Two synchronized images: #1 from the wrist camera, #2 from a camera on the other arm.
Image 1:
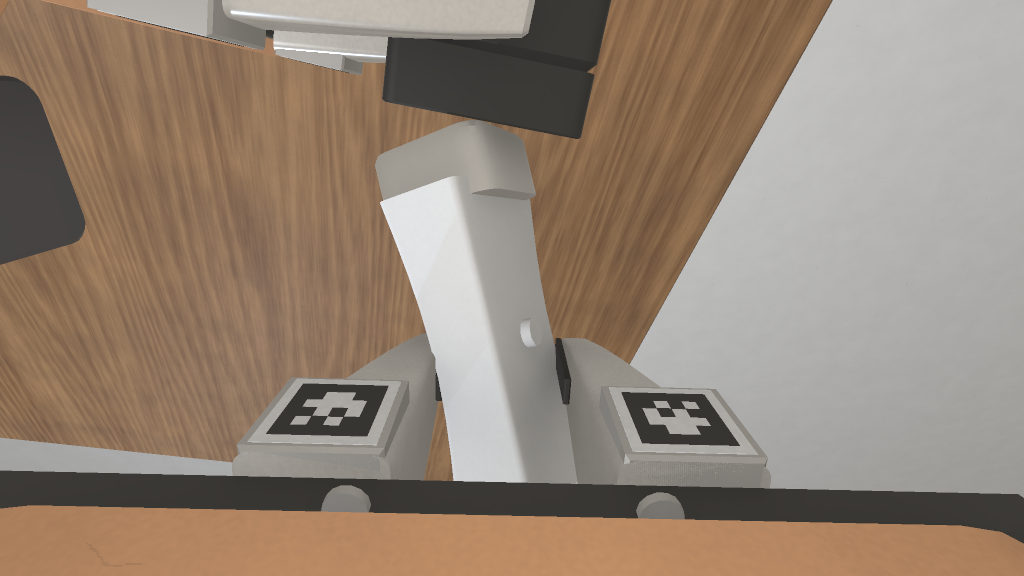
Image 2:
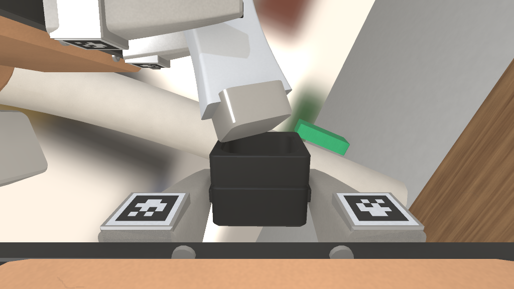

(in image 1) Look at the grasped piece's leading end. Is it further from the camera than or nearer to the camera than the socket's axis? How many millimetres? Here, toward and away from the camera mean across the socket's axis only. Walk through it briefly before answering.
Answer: Image 1: tip at (450, 147), socket at (485, 119)
Image 2: tip at (254, 129), socket at (259, 141)
Let g be the gap along the axis, d the offset away from image 1's camera, and s the offset to the right in image 1
s ≈ -6.4 mm
In image 1 it looks 7.1 mm out along the axis: 1.0 g - 0.02 d = 7.1
In image 2 it looks -2.2 mm across the axis (right is positive): 1.0 d + 0.06 s = -2.2
Solving: g = 7.1 mm, d = -1.8 mm
So: Nearer, 1.8 mm
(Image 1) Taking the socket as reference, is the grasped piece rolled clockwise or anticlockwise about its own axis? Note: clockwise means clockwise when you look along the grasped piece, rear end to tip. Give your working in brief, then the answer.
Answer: Across its tip, its midline runs from (405, 165) to (500, 128)
Matched to the socket, that would run from (395, 161) to (506, 134)
So it's rolled about 26° anticlockwise
So: Anticlockwise
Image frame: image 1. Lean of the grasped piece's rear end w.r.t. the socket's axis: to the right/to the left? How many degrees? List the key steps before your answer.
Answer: Tip at (450, 147)
50 mm back along its center line: (504, 374)
If it were straight, that would be at (421, 355)
The difference has a component of 80.9 px to the right
At about 4.35 px/mm, that's 80.9 / 4.35 = 18.6 mm
Its rear end leans asin(18.6 / 50) = 22° that way, so its tip points to the left
So: Right, 22°
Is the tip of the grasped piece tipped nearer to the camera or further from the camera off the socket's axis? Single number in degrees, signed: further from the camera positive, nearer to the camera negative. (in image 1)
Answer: +21
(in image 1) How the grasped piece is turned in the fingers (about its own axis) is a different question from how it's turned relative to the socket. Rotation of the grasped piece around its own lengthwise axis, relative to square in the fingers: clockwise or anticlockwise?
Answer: Anticlockwise
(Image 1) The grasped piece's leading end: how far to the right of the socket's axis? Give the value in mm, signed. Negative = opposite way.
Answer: -6.4
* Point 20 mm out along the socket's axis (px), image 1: (471, 210)
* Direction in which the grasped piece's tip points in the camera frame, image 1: [-0.23, -0.97, -0.01]
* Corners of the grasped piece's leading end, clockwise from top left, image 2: (233, 126), (294, 112), (269, 131), (218, 143)
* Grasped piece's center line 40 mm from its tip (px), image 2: (225, 39)
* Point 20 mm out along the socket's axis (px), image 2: (260, 94)
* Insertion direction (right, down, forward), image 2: [0.00, 0.96, 0.29]
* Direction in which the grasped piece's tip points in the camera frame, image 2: [0.30, 0.94, -0.13]
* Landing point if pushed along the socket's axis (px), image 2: (254, 146)
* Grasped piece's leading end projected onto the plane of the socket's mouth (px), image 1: (455, 113)
